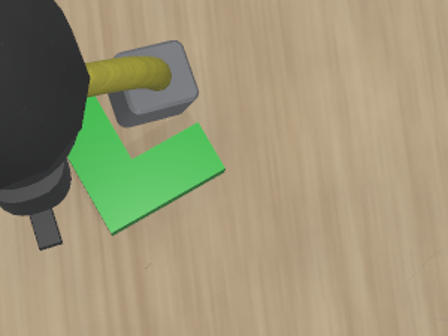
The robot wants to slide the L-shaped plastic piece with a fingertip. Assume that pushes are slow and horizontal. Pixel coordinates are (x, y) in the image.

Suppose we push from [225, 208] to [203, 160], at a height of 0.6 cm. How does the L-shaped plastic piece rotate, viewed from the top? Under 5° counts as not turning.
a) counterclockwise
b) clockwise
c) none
a
